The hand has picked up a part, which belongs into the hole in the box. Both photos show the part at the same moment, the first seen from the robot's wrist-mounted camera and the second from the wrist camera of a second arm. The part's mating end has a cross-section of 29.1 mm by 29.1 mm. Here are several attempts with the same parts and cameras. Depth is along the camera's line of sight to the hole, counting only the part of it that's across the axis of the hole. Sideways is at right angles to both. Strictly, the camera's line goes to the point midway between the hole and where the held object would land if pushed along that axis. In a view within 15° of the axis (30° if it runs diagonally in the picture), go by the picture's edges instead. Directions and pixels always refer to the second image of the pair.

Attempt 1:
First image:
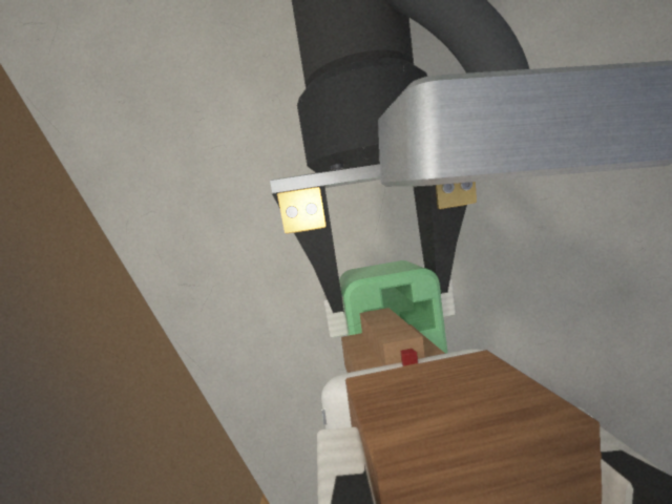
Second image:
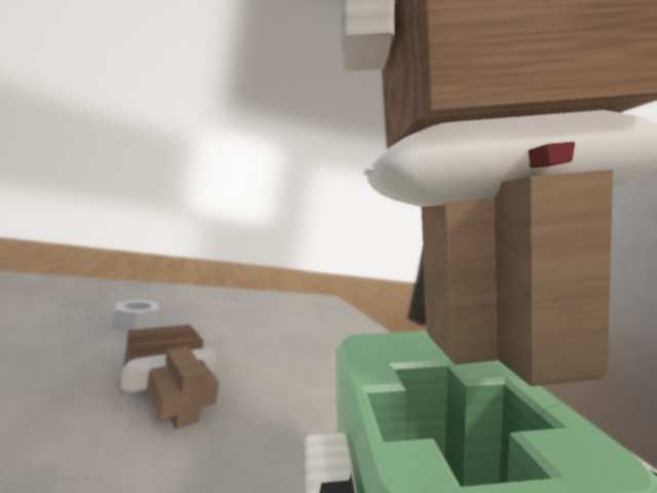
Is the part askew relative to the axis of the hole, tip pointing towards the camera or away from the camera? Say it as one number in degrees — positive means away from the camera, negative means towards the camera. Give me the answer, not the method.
2
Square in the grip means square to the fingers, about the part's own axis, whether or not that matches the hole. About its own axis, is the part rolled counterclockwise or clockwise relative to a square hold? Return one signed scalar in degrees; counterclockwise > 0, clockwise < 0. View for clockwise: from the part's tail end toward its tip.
6
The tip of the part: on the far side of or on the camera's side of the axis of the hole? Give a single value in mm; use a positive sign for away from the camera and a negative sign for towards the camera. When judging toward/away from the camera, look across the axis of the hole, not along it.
11
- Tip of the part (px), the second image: [507, 343]
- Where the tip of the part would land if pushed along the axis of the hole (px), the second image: [505, 387]
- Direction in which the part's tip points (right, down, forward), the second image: [0.09, 0.99, 0.12]

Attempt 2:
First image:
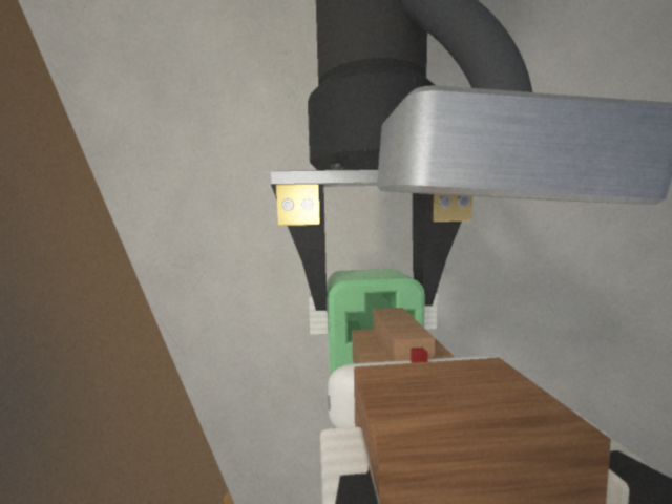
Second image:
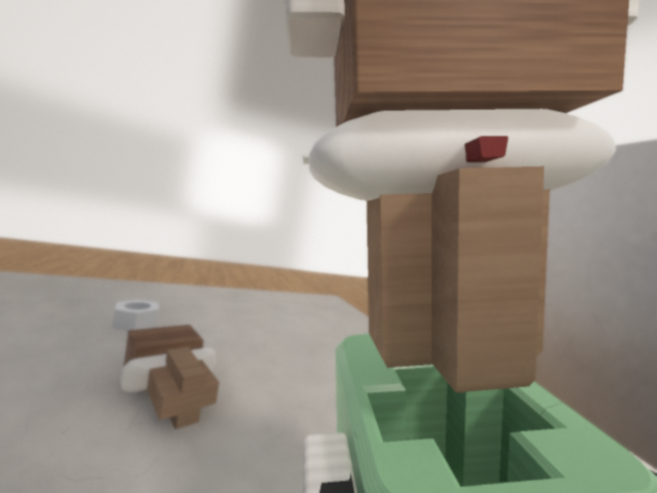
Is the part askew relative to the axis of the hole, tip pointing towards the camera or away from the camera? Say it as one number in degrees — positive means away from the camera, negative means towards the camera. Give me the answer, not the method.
0
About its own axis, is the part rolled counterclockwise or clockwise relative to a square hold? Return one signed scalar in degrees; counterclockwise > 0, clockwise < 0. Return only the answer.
0
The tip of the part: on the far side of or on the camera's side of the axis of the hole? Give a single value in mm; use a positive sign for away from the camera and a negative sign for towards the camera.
2
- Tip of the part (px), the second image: [448, 347]
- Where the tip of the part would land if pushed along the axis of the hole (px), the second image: [446, 396]
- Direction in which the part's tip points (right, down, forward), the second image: [0.04, 0.99, 0.11]

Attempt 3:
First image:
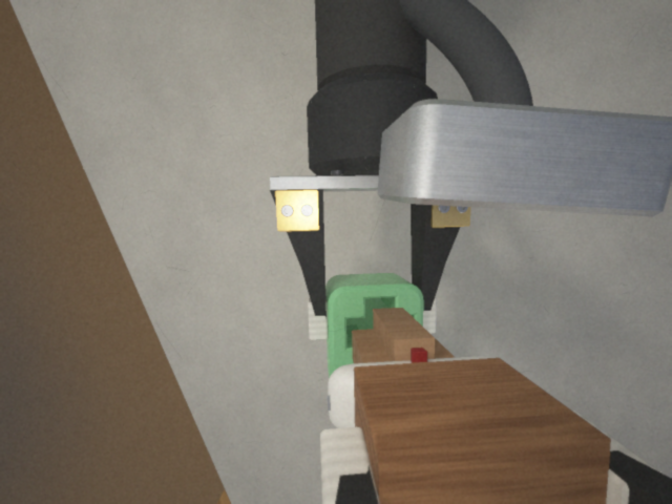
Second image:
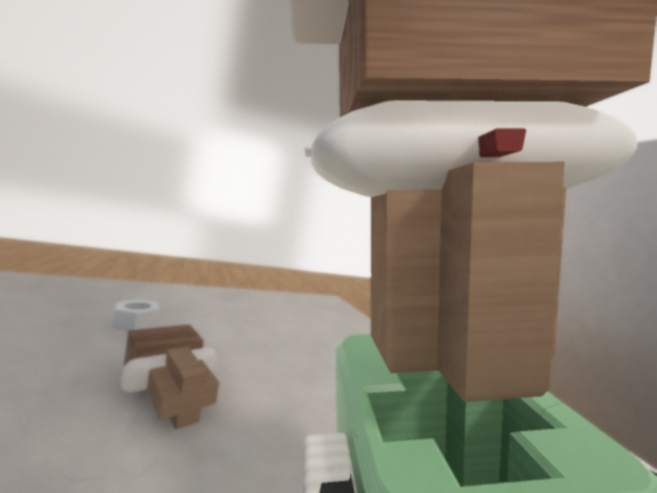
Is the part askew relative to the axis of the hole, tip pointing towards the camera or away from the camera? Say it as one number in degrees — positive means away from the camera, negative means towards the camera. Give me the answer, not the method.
0
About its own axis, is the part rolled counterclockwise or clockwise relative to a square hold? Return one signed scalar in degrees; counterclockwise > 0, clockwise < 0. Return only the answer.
0
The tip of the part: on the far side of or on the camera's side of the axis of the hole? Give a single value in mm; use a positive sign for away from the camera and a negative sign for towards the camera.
0
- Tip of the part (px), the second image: [453, 352]
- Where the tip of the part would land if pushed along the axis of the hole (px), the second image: [452, 404]
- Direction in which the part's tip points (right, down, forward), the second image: [0.02, 0.99, 0.11]

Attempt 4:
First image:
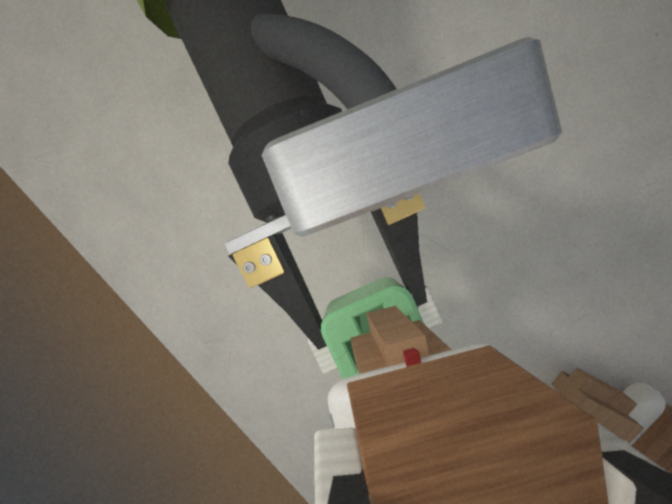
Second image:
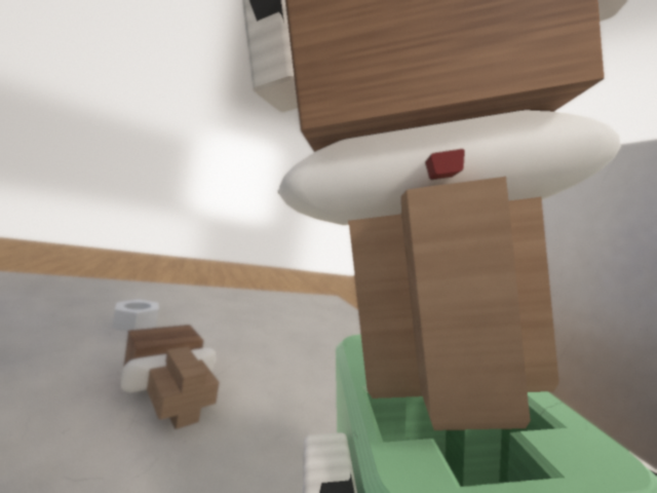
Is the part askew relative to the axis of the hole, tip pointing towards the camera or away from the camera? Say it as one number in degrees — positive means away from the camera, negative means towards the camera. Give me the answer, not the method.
-2
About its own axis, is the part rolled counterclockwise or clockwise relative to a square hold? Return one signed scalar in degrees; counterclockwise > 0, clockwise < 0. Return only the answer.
12
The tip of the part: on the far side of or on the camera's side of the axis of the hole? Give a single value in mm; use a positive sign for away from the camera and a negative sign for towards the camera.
-3
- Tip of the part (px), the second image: [449, 377]
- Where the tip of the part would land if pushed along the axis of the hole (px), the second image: [448, 415]
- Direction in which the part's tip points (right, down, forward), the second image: [0.11, 0.99, 0.03]

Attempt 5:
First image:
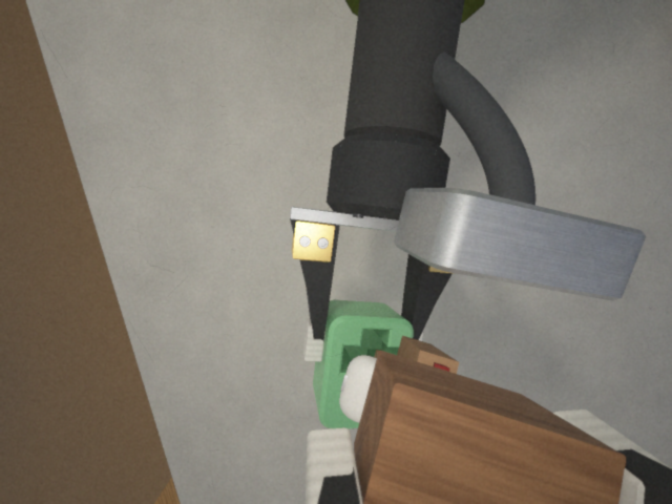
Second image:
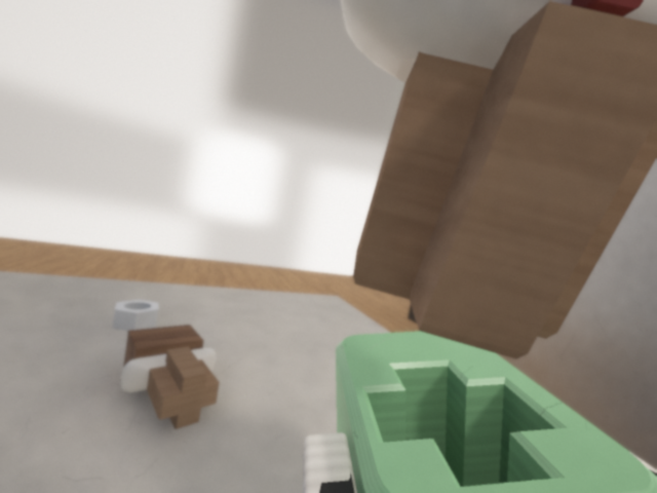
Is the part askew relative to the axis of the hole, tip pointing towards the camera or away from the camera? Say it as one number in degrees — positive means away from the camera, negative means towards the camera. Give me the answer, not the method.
4
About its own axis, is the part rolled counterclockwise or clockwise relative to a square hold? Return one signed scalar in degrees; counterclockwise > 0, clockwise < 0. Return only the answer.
-19
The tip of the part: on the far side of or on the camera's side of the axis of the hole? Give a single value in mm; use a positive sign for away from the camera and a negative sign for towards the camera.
-8
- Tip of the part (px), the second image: [439, 294]
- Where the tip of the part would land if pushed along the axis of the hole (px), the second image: [435, 429]
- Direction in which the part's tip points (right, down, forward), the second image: [-0.24, 0.92, 0.29]
